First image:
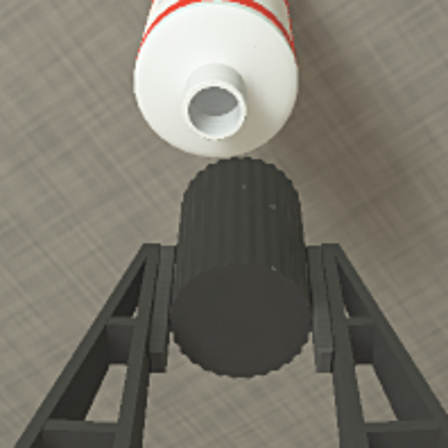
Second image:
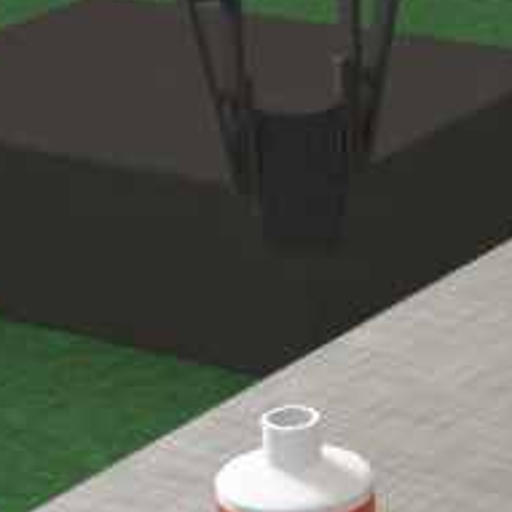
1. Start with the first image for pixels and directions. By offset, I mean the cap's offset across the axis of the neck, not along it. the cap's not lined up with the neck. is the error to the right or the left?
to the right

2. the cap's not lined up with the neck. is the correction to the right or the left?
to the left
